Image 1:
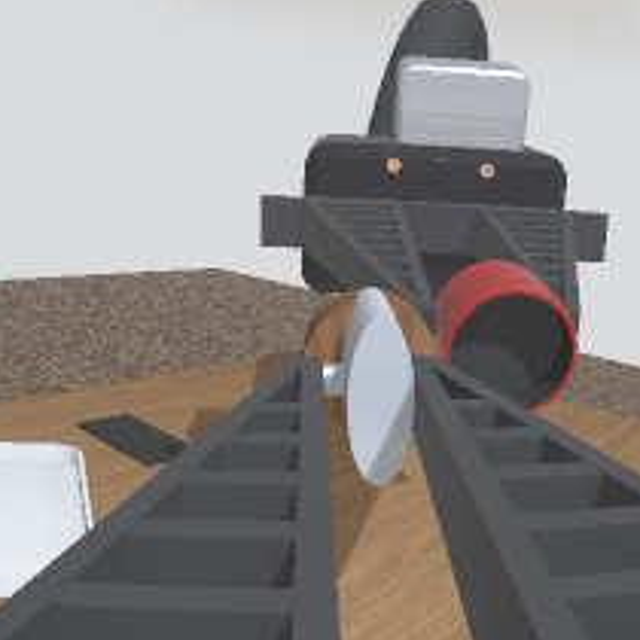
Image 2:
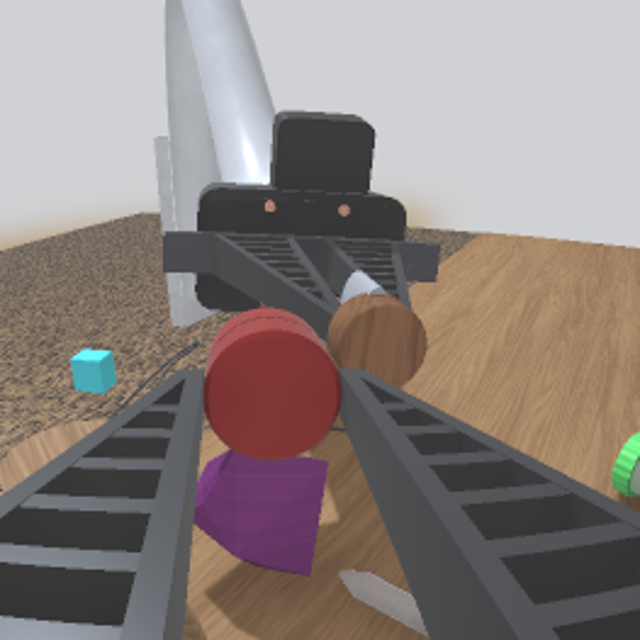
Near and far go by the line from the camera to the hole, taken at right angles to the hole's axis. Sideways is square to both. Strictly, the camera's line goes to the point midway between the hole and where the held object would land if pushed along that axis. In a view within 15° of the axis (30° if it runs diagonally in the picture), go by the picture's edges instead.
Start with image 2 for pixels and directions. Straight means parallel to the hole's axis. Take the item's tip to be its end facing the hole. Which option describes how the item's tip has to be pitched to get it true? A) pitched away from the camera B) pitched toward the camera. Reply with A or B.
B

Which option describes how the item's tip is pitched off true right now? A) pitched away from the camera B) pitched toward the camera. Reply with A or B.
A

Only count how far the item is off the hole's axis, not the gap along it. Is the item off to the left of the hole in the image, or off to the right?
It's off to the right.

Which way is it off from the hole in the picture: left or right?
Right
